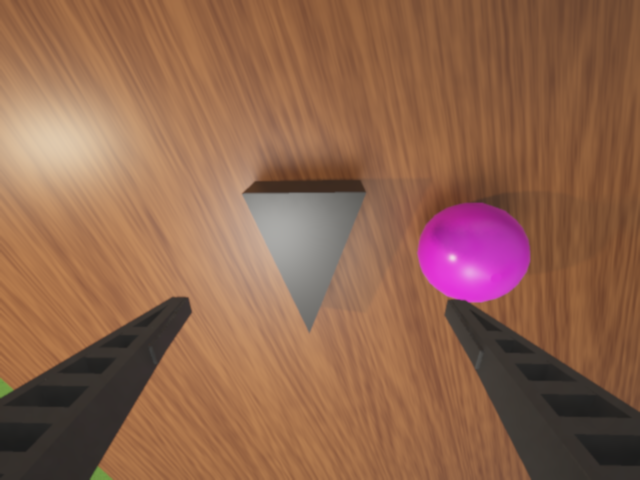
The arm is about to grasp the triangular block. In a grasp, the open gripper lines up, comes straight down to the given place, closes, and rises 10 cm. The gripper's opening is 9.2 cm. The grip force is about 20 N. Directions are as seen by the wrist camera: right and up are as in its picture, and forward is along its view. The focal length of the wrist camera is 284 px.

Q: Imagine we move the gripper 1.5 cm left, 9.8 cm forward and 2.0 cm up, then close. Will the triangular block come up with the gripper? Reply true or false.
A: true

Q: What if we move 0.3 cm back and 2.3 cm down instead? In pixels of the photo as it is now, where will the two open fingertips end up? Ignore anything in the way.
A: [186, 371] and [449, 375]

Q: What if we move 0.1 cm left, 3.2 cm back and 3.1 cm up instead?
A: [131, 209] and [500, 209]
